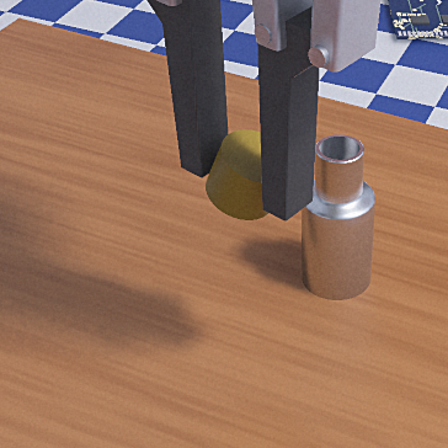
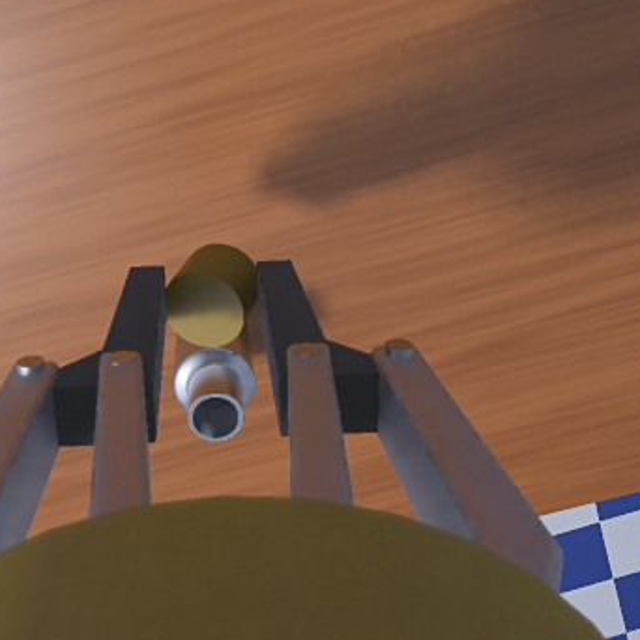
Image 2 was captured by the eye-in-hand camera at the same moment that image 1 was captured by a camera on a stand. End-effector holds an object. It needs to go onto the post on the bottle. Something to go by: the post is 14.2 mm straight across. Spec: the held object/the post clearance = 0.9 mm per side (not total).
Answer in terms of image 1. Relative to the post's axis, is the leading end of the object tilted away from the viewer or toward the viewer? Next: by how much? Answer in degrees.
Away, 8°

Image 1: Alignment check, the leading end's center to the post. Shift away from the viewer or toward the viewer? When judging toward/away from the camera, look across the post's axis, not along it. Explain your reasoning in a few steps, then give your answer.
Image 1: leading end at (239, 193), post at (339, 147)
Image 2: leading end at (223, 279), post at (215, 417)
Let g be the gap along the axis, d the offset away from image 1's camera, and s the offset to the right in image 1
s ≈ -27.5 mm
In image 1 it looks -12.7 mm out along the axis: 0.82 g + 0.57 d + 0.03 s = -12.7
In image 2 it looks 3.0 mm across the axis (right is positive): 0.65 d - 0.76 s = 3.0
Solving: g = 4.7 mm, d = -27.5 mm
Answer: Away

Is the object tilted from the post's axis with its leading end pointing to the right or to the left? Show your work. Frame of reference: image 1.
Leading end at (239, 193)
10 mm back along its center line: (251, 168)
If it were straight, that would be at (238, 163)
The difference has a component of 13.2 px to the right
At about 3.92 px/mm, that's 13.2 / 3.92 = 3.4 mm
Its rear end leans asin(3.4 / 10) = 20° that way, so its leading end points to the left
Answer: Left

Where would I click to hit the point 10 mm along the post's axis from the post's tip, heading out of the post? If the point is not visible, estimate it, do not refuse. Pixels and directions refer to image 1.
(340, 118)

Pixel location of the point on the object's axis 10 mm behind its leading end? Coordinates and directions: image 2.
(209, 300)

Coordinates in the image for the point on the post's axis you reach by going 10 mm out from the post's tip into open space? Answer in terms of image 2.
(216, 439)

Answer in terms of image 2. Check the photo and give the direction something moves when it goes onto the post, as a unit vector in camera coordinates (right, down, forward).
[-0.02, -0.33, 0.95]

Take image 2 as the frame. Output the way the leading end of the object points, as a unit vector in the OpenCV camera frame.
[0.32, -0.43, 0.85]

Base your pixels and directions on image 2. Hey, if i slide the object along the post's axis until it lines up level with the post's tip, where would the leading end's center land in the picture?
(222, 271)

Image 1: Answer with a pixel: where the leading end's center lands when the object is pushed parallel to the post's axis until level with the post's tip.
(240, 208)
